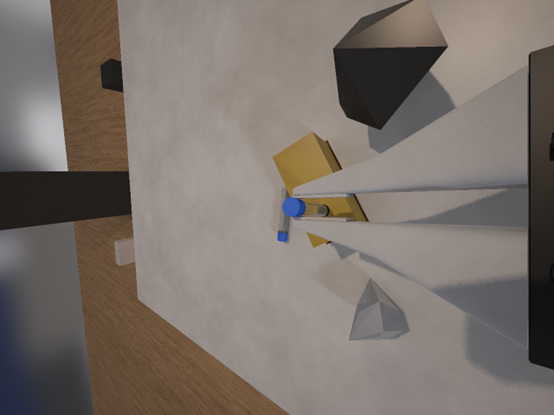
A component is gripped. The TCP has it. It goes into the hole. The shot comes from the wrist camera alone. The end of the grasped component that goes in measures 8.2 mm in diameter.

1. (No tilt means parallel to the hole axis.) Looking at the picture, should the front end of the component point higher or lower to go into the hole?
higher
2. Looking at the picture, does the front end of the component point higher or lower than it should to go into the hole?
lower
